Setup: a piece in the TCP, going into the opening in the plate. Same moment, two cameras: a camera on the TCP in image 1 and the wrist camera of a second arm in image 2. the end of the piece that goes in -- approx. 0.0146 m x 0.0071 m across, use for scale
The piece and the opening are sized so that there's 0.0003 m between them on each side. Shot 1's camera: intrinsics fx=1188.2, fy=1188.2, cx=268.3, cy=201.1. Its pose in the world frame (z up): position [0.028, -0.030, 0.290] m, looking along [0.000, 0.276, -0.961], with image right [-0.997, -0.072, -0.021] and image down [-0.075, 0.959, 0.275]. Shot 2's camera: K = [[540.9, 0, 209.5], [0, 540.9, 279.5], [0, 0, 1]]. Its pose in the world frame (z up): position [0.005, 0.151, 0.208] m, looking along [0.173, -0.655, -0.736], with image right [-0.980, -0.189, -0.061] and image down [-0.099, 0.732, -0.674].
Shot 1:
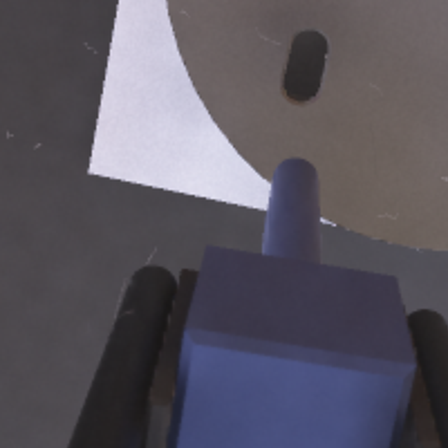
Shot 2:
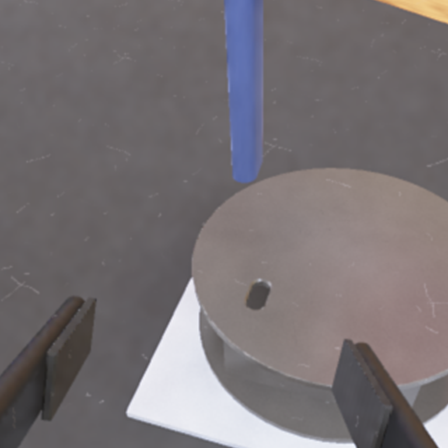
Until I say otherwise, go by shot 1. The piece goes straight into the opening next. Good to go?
Not yet. Roll the piece 3 degrees clockwise, as seen from its back end. Move the piece 2.7 mm right and 9.9 mm toward the top of the picture. Then push it straight in.

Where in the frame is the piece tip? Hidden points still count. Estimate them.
(291, 203)

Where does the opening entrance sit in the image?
(305, 66)

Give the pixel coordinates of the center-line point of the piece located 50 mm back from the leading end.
(286, 323)

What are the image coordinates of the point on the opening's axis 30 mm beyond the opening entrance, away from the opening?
(307, 94)

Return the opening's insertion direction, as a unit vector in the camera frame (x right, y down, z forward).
[0.02, -0.28, 0.96]

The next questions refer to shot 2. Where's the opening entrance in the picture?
(258, 294)

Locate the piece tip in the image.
(247, 167)

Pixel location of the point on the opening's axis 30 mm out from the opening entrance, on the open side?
(258, 239)

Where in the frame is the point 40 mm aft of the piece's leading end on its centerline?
(244, 28)

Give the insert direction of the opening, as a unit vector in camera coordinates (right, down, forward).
[0.06, 0.67, 0.74]

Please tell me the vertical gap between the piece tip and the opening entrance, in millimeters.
67.9 mm

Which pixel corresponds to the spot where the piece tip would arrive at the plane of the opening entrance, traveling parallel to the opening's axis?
(249, 313)

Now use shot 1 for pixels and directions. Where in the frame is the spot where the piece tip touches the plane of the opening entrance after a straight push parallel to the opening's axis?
(292, 113)
